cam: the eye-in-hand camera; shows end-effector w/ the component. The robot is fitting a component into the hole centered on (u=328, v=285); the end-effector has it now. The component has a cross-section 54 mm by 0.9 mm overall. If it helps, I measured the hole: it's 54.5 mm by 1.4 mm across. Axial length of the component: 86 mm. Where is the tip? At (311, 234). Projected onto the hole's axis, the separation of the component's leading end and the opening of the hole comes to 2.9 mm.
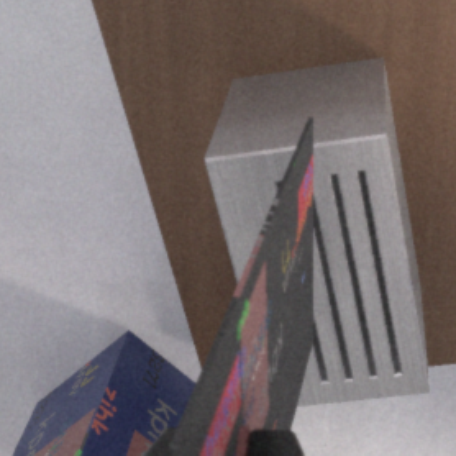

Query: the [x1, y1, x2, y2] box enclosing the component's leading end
[308, 123, 313, 335]
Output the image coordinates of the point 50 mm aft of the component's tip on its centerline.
(257, 405)
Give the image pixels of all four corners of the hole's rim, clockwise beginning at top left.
(303, 183), (310, 182), (351, 376), (345, 377)
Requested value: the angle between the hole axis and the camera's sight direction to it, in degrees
38 degrees
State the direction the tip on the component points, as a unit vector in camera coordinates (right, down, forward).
[0.13, -0.34, 0.93]
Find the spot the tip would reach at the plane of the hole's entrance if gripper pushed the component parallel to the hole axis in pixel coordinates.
(312, 227)
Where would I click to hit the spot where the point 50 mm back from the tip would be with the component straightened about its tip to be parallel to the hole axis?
(291, 420)
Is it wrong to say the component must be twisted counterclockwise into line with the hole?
No
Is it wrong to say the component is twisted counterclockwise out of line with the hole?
Yes
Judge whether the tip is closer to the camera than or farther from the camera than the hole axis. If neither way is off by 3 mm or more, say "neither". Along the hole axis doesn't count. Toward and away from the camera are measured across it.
Closer
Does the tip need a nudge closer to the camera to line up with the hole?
No
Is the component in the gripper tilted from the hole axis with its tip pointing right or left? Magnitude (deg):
Right, 6 degrees
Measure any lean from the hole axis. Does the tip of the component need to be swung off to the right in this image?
No.
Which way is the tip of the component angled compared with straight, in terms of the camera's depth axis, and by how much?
Away from the camera, 2°
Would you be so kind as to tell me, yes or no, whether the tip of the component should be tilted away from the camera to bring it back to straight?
No
